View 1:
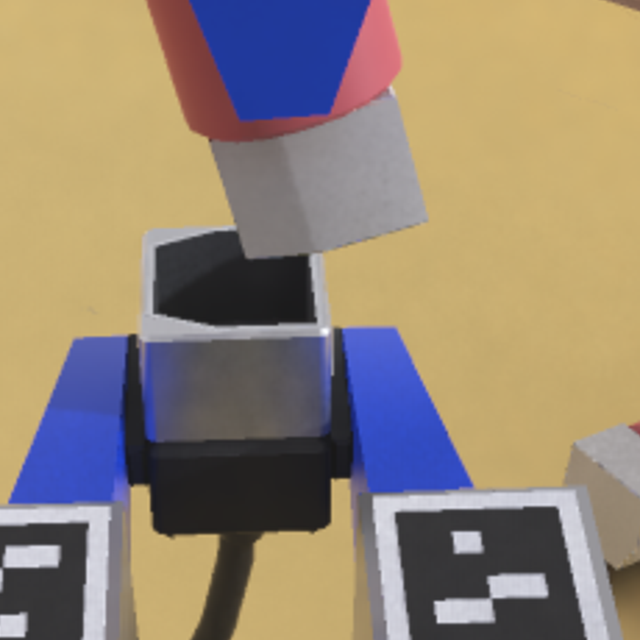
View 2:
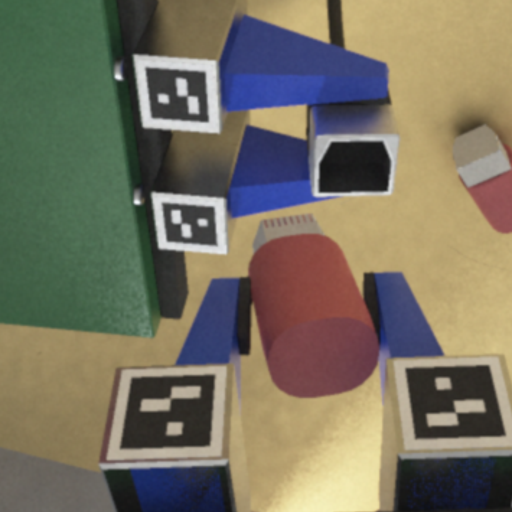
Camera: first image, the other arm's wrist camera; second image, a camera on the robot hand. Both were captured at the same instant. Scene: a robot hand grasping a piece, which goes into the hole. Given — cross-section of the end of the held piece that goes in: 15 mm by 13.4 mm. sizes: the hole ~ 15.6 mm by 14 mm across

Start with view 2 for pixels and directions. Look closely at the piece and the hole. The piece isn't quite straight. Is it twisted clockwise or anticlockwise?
anticlockwise

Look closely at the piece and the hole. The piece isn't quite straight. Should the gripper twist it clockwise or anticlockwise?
clockwise

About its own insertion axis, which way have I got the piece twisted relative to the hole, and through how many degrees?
Counterclockwise, through 3 degrees.

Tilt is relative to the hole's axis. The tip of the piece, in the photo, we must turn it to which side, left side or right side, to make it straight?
right

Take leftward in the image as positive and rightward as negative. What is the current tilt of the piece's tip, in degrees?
8°

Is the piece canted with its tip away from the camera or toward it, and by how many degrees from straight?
Tip away from the camera, 14°

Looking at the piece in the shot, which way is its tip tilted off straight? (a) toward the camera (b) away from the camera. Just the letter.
b

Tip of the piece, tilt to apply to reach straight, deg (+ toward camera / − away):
14°

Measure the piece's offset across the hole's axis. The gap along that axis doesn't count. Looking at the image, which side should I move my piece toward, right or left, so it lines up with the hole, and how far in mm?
Right, 15.6 mm

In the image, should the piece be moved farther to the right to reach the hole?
Yes

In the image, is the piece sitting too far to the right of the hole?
No

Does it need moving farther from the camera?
No.

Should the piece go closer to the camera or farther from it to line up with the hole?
Closer
